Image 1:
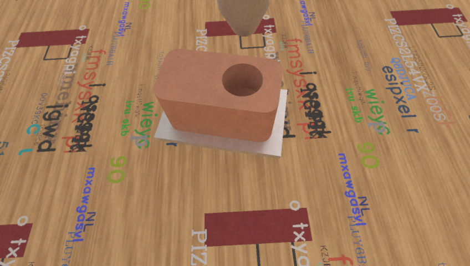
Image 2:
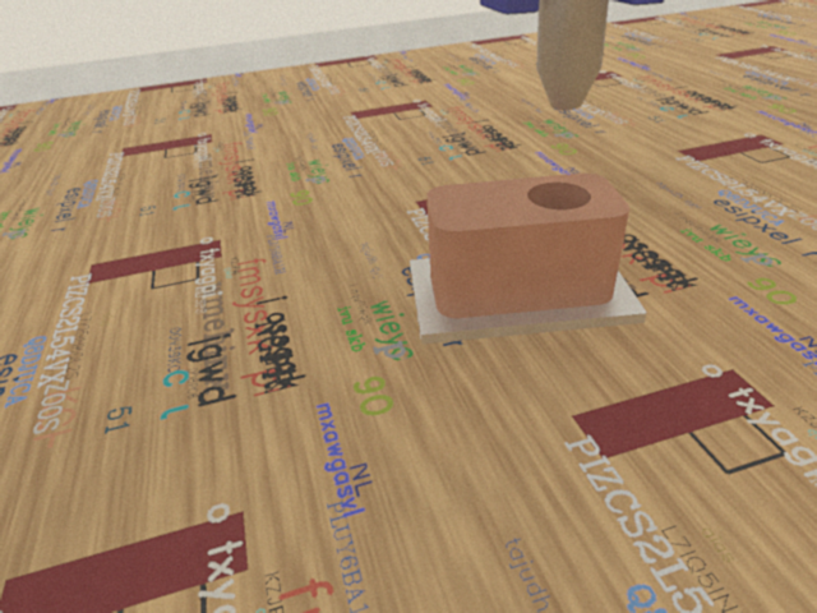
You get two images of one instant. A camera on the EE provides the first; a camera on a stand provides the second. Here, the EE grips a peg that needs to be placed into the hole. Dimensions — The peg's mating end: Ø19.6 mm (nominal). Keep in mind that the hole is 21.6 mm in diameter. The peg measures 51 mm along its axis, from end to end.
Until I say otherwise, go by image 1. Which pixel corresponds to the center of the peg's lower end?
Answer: (244,28)

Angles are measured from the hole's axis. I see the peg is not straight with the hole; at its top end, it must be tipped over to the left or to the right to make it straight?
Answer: It must be tipped to the right.

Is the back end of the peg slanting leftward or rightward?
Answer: It slants leftward.

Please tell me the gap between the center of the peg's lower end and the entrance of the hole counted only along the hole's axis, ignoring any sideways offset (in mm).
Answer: 30.2 mm

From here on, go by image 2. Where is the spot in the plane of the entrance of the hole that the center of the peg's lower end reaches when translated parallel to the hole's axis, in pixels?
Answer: (557,191)

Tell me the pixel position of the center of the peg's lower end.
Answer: (566,104)

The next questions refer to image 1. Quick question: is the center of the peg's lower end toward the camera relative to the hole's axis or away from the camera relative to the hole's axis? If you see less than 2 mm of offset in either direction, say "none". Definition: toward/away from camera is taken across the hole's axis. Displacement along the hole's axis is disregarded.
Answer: away

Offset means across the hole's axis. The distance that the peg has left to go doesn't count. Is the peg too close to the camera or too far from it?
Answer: Too far

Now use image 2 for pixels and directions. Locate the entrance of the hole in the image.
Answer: (558,195)

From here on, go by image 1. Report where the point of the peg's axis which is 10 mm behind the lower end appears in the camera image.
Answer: (243,7)

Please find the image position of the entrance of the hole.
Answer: (242,79)

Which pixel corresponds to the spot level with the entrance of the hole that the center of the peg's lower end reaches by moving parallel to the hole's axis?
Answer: (244,74)

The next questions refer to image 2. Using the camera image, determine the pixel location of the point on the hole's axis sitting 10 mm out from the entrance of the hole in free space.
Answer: (561,168)

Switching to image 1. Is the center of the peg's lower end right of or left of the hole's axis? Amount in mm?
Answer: right, 0.9 mm

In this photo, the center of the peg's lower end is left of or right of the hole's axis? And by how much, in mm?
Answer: right, 0.9 mm

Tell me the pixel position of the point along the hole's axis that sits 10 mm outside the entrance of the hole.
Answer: (242,66)

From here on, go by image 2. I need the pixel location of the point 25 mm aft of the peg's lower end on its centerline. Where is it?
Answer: (572,19)

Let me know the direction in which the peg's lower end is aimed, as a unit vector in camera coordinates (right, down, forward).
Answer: [0.10, 0.78, 0.61]

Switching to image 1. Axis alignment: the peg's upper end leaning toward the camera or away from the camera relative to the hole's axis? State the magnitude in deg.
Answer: toward, 1°
